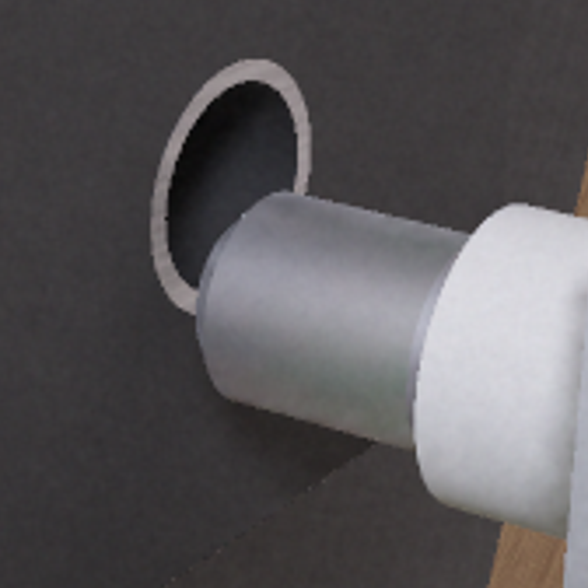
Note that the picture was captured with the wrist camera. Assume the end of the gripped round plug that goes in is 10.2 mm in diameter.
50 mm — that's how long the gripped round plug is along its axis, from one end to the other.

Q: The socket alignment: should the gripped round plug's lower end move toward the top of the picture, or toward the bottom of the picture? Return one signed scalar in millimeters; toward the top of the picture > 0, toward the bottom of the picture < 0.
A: 5

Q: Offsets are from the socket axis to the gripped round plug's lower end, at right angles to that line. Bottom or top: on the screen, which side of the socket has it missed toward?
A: bottom

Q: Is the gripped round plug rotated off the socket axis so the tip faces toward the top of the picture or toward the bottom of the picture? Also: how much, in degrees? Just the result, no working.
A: down, 1 deg

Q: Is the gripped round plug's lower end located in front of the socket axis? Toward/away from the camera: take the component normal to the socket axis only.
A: yes

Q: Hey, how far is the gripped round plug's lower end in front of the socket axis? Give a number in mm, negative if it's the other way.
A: 2

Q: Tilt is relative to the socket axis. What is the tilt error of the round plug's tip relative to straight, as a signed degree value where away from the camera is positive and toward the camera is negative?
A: -3°

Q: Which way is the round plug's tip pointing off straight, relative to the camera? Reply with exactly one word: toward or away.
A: toward

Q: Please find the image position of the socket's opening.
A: (233, 186)

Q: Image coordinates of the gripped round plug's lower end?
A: (238, 288)

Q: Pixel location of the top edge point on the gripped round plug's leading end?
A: (257, 217)

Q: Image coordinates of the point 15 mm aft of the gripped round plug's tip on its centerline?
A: (510, 359)

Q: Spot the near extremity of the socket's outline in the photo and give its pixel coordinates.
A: (172, 167)

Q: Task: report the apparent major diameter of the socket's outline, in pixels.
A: 219 px

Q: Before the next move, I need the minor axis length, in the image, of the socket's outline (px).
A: 122 px

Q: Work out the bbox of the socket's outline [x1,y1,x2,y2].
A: [165, 80, 297, 293]

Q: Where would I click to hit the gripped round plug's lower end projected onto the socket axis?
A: (284, 200)

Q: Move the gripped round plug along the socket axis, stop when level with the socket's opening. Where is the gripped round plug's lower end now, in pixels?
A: (186, 273)
